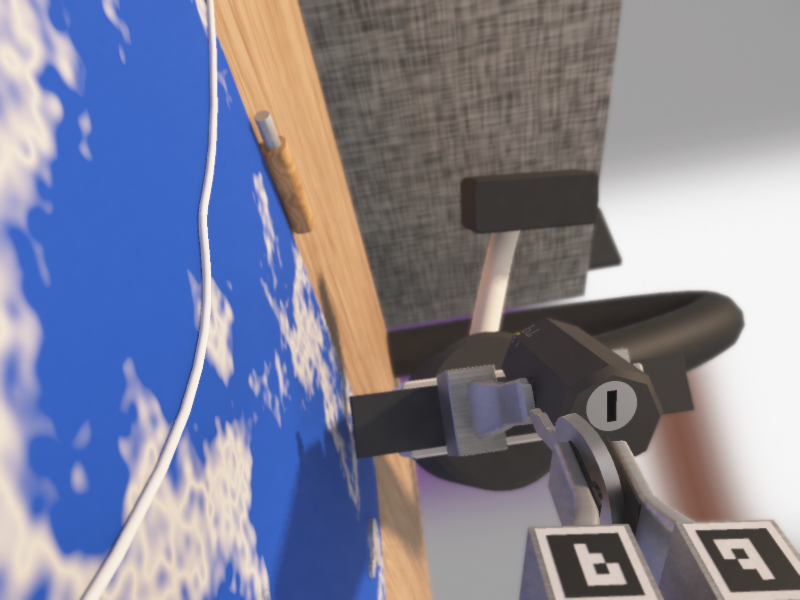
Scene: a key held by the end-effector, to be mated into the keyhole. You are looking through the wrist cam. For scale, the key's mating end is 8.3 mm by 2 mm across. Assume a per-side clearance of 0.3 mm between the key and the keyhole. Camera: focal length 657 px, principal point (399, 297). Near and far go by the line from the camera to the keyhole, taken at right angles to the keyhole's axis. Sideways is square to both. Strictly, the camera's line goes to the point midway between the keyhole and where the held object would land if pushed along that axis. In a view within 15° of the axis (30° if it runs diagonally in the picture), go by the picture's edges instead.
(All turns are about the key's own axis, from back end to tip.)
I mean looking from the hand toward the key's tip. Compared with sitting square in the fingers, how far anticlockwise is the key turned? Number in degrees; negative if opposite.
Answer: 14
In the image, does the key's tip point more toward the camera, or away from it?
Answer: away
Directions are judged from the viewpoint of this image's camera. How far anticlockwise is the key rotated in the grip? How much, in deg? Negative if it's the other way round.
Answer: 14
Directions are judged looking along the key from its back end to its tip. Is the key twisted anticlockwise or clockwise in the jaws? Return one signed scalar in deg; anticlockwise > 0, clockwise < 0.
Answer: 14
